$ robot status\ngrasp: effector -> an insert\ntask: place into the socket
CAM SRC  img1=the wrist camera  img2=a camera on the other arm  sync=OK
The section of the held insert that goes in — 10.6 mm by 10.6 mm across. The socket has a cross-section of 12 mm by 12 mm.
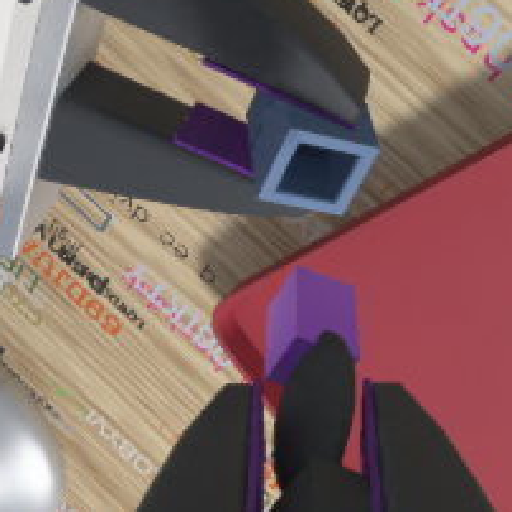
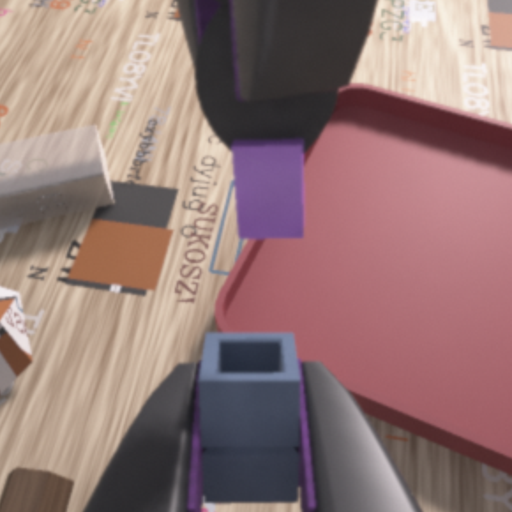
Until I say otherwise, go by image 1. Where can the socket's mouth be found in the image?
(317, 174)

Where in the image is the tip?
(310, 295)

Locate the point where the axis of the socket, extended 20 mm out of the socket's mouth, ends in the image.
(334, 252)

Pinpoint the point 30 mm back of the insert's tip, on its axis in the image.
(313, 449)

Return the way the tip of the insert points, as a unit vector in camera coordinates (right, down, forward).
[0.00, -0.60, 0.80]

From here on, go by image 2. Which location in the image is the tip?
(272, 224)

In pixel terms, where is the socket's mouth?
(249, 354)

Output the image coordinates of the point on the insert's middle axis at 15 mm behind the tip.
(268, 139)

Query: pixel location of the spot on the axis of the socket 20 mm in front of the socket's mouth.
(248, 255)

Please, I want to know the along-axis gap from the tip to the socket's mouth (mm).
26.7 mm

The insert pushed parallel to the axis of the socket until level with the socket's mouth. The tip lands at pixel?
(272, 364)

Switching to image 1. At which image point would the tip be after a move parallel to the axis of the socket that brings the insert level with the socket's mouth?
(291, 186)

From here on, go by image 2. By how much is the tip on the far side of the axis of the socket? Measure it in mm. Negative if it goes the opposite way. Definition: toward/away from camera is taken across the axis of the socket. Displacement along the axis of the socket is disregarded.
-3.5

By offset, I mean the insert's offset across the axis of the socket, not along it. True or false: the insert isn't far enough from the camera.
True

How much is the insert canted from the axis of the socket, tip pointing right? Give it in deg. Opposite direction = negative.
3

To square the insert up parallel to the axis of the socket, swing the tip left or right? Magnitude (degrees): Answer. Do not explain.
Left, 3°

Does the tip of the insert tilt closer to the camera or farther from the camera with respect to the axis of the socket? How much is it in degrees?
Farther, 9°

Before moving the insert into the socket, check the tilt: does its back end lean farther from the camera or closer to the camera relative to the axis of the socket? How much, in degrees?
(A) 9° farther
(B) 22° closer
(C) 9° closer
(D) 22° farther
C

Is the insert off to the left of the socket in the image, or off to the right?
It's off to the right.

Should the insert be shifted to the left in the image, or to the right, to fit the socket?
It should be shifted to the left.

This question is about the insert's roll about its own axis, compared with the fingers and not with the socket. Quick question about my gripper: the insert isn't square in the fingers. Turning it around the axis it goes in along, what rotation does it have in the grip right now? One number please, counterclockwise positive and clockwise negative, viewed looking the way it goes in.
-28°

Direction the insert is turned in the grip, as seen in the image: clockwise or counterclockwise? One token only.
clockwise

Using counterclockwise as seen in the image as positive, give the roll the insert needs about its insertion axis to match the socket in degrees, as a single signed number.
6

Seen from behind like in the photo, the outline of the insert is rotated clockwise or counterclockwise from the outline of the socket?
clockwise

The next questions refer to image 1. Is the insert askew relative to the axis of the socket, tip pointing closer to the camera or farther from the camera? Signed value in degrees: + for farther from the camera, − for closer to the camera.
7
